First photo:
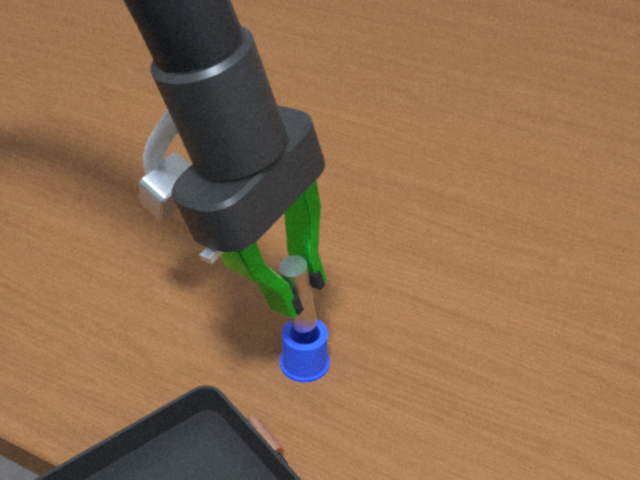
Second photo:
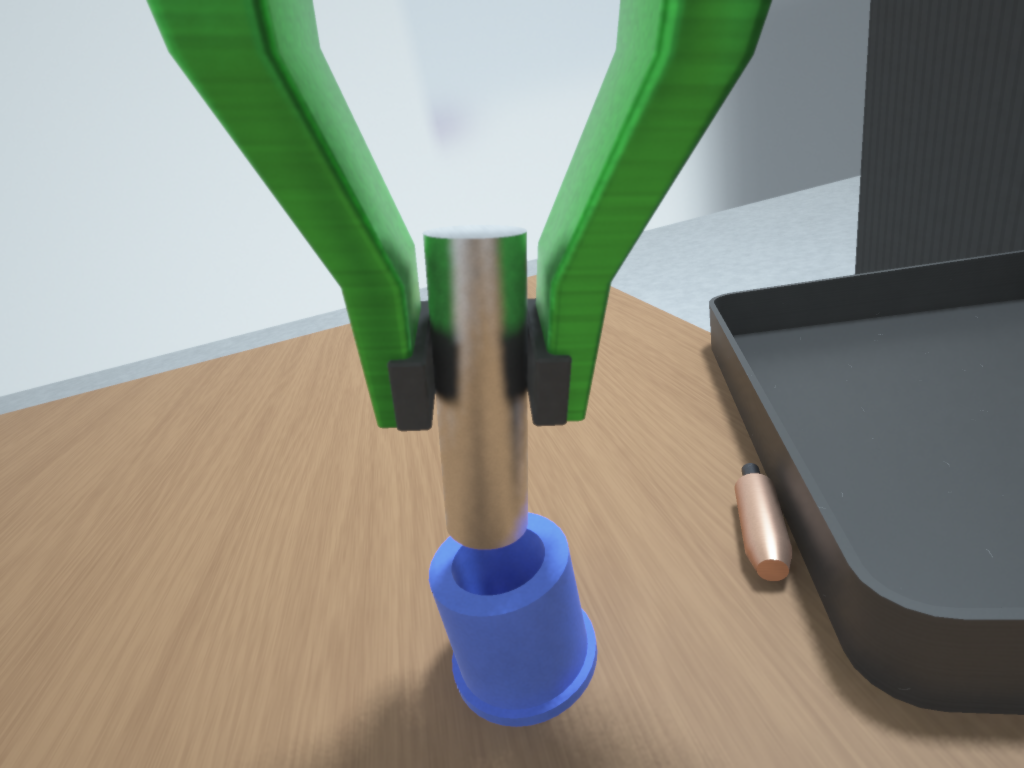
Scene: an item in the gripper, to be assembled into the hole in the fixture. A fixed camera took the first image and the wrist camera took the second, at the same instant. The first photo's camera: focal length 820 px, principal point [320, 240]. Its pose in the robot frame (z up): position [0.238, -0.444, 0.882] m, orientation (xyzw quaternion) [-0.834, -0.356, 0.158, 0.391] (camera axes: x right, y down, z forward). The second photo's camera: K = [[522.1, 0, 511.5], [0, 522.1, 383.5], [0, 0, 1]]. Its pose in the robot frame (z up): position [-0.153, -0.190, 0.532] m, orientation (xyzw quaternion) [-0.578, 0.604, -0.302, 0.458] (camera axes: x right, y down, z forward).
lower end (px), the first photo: [304, 321]
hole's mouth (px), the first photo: [304, 333]
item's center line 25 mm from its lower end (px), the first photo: [300, 300]
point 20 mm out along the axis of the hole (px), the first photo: [304, 313]
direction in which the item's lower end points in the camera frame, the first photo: [0.10, 0.66, 0.75]
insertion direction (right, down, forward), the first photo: [-0.02, 0.76, 0.64]
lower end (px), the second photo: [487, 521]
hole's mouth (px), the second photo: [498, 557]
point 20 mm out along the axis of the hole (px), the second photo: [478, 488]
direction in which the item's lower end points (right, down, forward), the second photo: [0.01, 0.92, 0.40]
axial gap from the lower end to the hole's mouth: 11.2 mm
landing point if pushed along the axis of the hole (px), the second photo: [498, 559]
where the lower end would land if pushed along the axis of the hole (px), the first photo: [304, 332]
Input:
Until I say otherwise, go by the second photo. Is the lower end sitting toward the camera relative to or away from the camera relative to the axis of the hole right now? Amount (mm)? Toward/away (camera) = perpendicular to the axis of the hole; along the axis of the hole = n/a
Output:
0.6 mm toward
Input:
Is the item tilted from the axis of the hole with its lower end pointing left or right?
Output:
left
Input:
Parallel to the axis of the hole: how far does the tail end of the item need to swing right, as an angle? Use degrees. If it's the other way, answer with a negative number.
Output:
-11
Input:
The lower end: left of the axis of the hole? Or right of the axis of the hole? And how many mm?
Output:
0.1 mm left
